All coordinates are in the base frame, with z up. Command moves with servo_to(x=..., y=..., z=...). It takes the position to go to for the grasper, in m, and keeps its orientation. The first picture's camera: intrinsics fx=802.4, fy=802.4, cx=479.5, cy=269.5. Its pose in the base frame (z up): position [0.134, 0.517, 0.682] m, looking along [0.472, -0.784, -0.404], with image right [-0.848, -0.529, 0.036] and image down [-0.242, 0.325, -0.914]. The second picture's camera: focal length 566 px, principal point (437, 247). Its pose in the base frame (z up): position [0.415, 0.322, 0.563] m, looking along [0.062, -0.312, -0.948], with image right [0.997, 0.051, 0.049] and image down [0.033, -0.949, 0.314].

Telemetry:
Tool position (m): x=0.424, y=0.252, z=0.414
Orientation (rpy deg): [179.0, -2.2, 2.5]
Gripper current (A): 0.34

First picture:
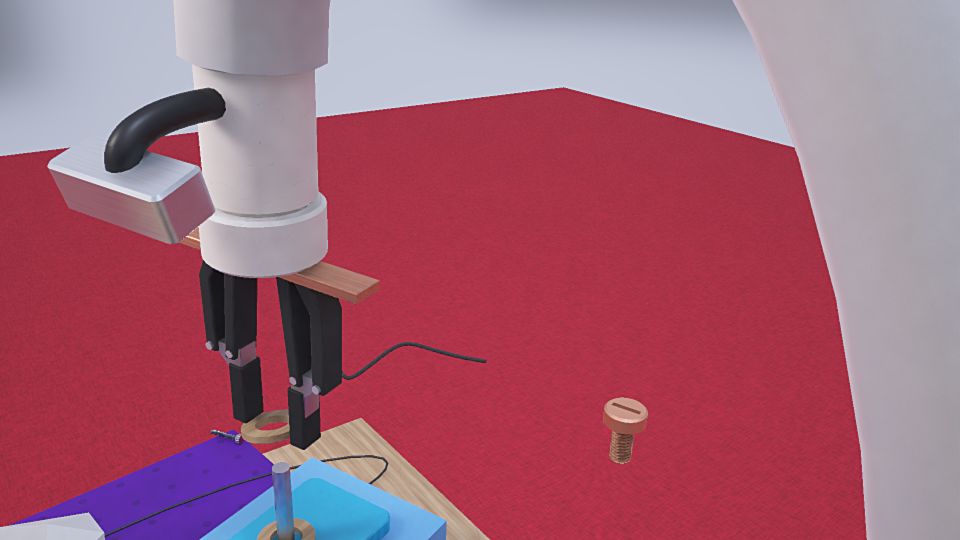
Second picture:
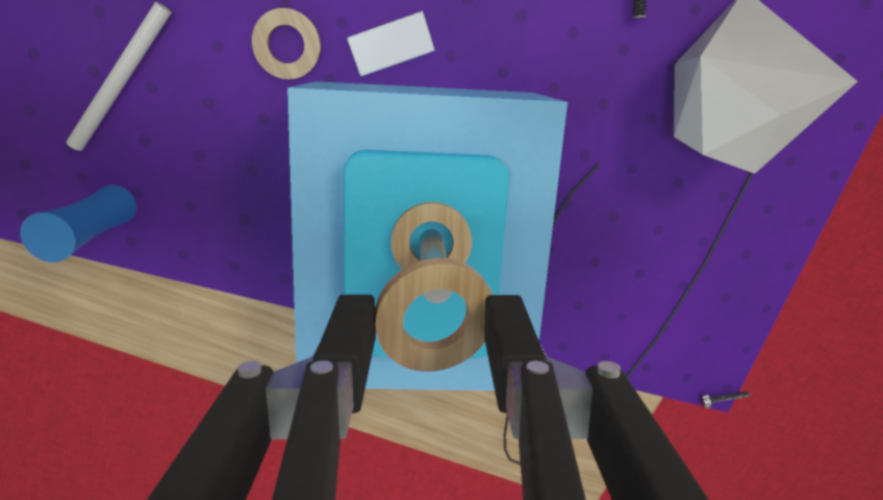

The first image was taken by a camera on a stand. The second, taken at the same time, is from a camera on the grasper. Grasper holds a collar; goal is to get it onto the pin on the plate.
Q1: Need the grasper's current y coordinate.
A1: 0.252

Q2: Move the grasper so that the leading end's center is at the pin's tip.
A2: servo_to(x=0.427, y=0.247, z=0.383)

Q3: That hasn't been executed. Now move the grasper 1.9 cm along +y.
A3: servo_to(x=0.424, y=0.271, z=0.414)
